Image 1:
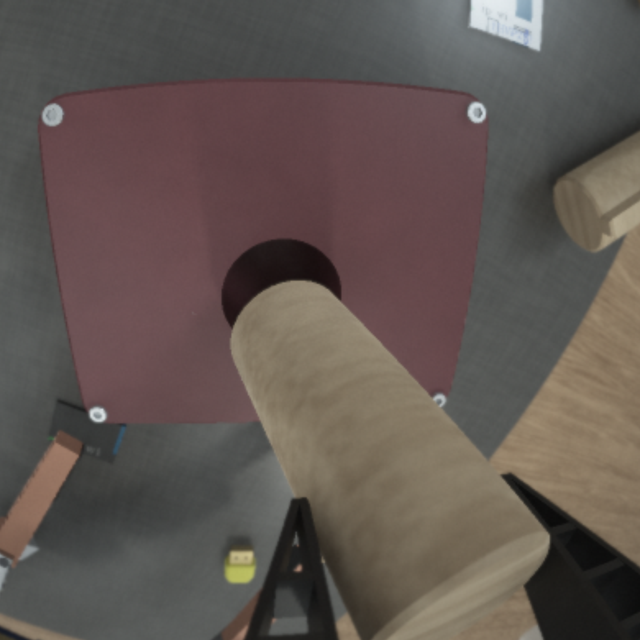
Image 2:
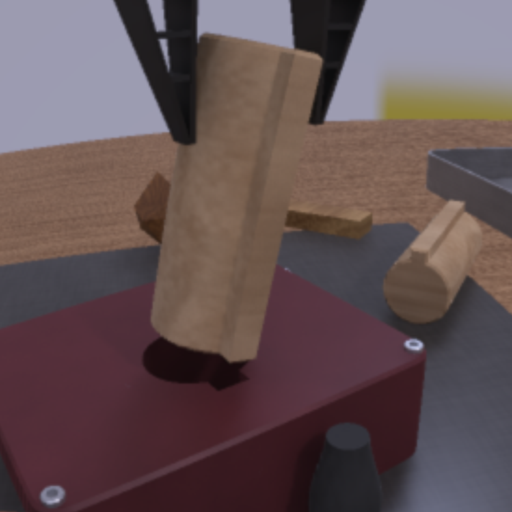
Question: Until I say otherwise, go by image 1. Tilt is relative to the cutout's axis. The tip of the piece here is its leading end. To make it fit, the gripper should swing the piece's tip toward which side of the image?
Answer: Right
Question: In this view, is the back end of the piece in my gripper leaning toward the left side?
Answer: No
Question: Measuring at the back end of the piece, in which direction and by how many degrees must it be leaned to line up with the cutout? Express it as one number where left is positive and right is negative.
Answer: +12°
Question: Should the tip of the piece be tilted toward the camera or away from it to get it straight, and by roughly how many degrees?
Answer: Away from the camera, 8°
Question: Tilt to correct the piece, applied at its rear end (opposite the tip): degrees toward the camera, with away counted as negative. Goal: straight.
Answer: 8°
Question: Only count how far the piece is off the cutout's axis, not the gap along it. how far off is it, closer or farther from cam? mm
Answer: farther, 5.9 mm
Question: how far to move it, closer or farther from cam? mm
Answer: closer, 5.9 mm
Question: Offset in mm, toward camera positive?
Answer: -5.9 mm
